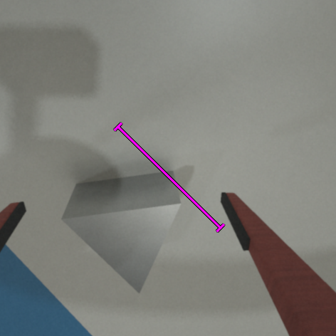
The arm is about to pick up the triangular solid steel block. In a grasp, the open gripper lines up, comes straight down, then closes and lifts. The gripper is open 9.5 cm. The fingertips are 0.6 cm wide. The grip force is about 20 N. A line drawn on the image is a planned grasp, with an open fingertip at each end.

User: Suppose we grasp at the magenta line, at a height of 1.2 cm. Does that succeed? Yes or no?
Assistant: No
